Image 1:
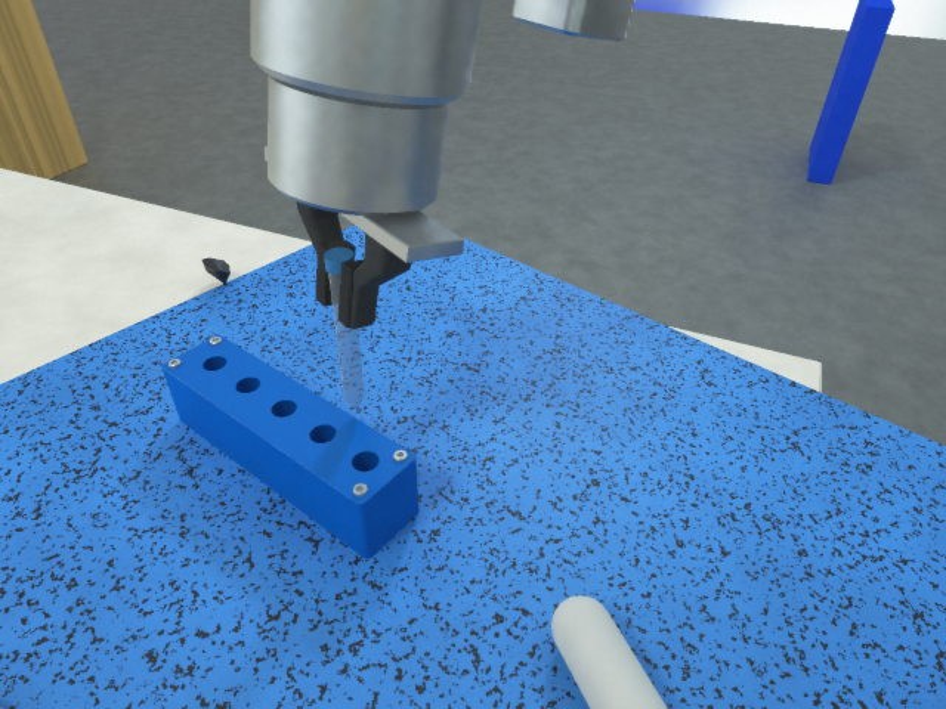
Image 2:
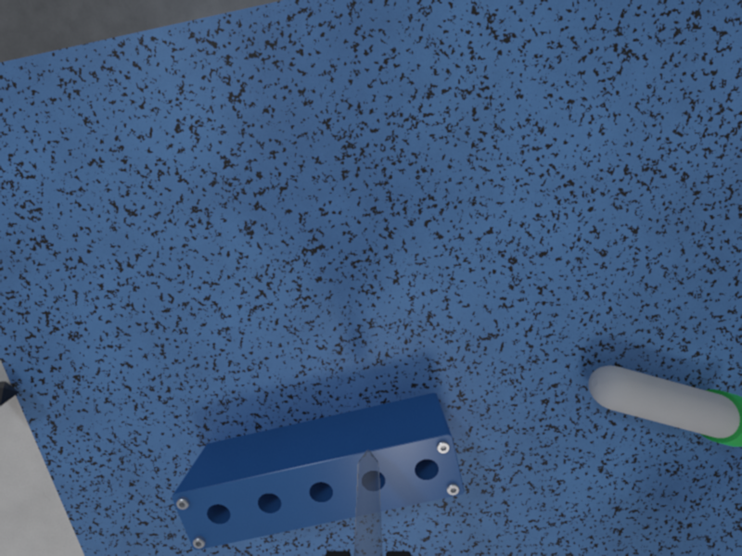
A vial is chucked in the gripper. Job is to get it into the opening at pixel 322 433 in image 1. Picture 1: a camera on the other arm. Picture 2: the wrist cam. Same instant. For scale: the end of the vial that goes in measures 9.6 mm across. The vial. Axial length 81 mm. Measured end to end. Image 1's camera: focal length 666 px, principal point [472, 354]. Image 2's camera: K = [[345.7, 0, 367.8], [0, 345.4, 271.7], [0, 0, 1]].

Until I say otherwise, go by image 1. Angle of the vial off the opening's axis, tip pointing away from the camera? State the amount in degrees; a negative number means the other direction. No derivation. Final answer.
-0.4
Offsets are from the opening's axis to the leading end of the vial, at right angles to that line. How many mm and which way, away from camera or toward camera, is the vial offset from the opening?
10 mm away from the camera.
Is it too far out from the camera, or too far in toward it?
Too far out from the camera, 10 mm.
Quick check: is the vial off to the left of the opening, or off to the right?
It's off to the right.
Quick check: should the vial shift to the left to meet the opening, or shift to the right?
It should shift to the left.
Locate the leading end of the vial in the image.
[355, 408]
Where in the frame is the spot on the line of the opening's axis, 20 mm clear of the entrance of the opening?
[317, 400]
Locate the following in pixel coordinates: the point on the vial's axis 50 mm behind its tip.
[346, 319]
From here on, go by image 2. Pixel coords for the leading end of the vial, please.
[368, 452]
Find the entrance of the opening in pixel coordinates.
[373, 481]
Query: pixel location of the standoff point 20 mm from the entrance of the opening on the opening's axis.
[374, 517]
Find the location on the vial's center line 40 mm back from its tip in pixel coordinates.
[368, 528]
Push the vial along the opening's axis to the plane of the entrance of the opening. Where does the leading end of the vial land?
[368, 447]
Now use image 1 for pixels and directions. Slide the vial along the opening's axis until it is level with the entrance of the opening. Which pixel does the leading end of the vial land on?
[356, 413]
